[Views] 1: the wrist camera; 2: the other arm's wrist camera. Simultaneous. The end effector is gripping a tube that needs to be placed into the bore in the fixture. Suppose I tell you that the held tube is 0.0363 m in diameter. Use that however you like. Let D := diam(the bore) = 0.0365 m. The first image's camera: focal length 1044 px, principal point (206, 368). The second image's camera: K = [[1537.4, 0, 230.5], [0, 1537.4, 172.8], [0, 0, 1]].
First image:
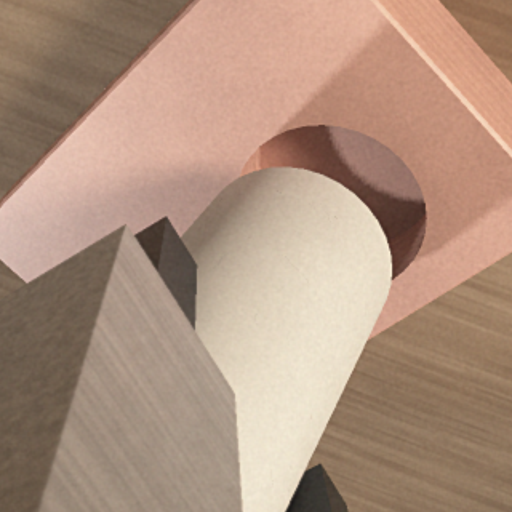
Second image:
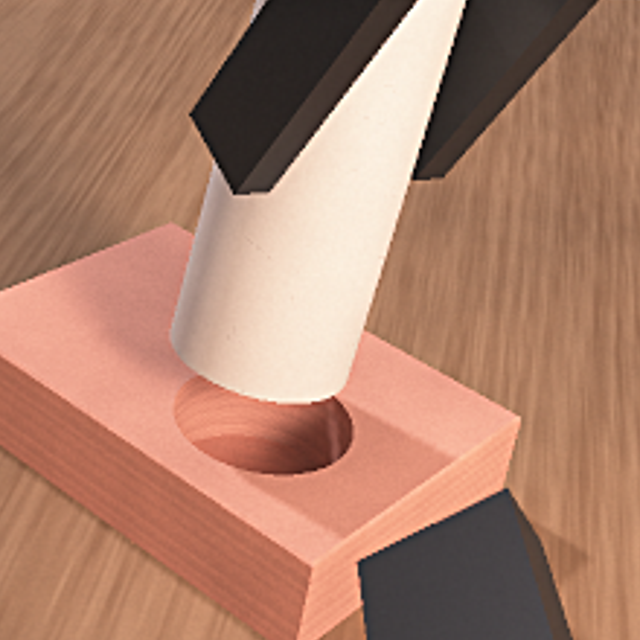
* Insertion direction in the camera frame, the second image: [-0.14, 0.89, 0.44]
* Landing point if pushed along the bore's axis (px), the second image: (249, 405)
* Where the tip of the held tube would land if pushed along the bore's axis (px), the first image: (309, 223)
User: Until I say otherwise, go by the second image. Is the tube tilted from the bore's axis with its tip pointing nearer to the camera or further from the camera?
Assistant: Nearer
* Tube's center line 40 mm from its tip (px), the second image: (311, 170)
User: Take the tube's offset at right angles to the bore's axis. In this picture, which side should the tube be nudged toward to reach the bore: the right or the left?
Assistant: It should be nudged toward the right.
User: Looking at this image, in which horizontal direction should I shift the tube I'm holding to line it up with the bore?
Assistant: To the right.
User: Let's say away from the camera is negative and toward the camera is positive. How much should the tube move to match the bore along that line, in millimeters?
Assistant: +3.1 mm
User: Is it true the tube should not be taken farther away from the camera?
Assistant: Yes
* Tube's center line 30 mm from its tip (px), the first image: (236, 346)
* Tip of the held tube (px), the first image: (293, 261)
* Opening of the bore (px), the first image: (328, 214)
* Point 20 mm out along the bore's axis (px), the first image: (303, 274)
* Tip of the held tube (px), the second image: (259, 352)
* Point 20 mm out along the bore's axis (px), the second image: (279, 333)
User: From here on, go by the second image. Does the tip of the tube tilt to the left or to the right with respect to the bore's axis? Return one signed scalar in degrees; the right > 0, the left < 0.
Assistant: -5.0
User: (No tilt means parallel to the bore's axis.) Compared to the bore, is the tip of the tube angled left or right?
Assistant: Left.
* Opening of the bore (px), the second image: (263, 417)
